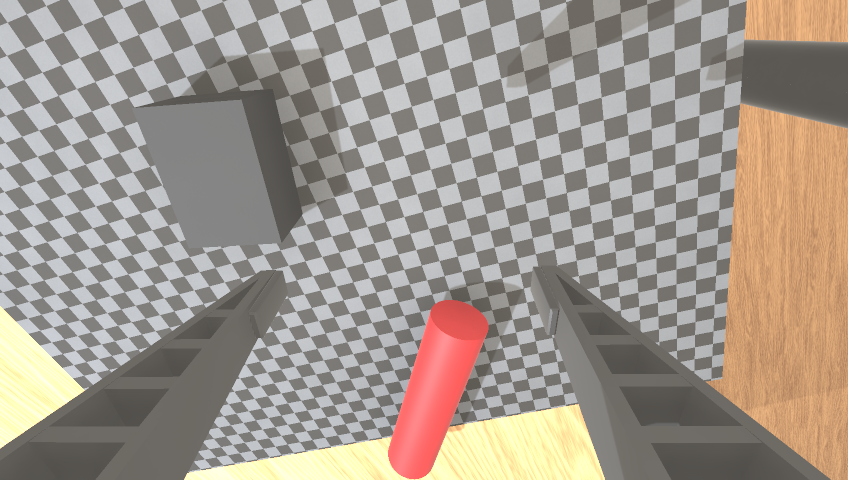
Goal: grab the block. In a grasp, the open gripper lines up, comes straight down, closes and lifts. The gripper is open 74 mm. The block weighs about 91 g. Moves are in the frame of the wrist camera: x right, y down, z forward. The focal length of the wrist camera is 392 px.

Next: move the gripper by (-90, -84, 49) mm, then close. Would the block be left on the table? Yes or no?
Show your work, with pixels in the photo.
Open fingertips: (116, 74) and (285, 68)
Their height above the table: 17 mm
Way in: clear.
Between the pads: nothing. They close 6 mm to the side of it.
Answer: Yes
